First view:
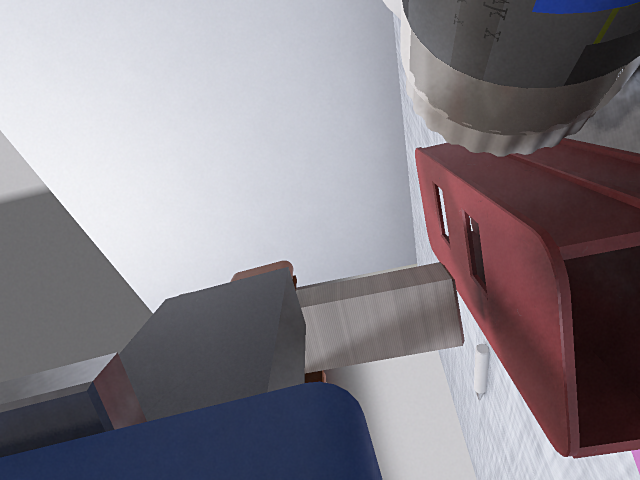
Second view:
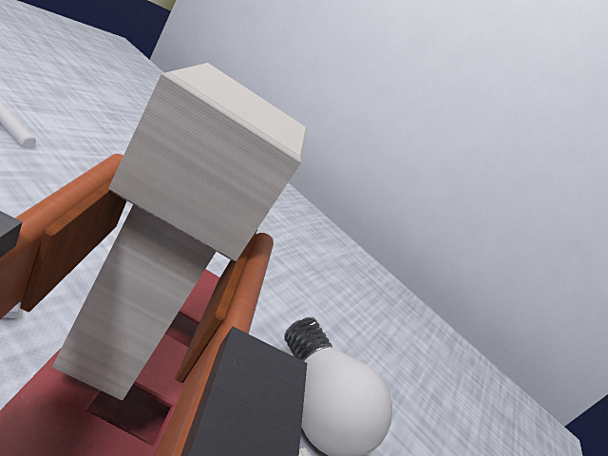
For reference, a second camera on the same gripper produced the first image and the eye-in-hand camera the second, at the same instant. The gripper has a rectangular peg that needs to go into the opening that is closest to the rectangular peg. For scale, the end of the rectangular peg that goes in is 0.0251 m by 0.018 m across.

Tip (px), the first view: [454, 301]
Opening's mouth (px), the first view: [474, 252]
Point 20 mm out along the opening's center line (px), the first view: [415, 264]
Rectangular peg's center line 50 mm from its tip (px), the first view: [317, 327]
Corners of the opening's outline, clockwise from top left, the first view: [461, 210], [477, 225], [487, 297], [470, 275]
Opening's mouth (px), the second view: [132, 406]
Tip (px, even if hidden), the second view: [99, 367]
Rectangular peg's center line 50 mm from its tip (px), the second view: [157, 263]
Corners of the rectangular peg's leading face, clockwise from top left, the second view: [80, 337], [137, 365], [119, 398], [56, 368]
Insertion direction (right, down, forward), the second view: [-0.54, 0.75, 0.38]
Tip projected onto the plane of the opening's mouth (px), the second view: [90, 382]
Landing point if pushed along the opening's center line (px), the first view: [479, 297]
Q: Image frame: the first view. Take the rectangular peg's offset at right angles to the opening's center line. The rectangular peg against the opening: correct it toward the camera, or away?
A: toward the camera
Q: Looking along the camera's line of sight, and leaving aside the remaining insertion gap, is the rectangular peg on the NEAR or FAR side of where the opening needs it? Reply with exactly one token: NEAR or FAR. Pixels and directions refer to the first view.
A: FAR
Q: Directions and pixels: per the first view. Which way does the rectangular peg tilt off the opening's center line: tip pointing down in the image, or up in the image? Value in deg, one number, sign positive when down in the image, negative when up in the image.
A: 0
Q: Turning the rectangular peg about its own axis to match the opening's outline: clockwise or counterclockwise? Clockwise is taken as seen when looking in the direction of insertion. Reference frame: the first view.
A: Clockwise
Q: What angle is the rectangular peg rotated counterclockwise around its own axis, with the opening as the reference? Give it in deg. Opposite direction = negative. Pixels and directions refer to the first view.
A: 4
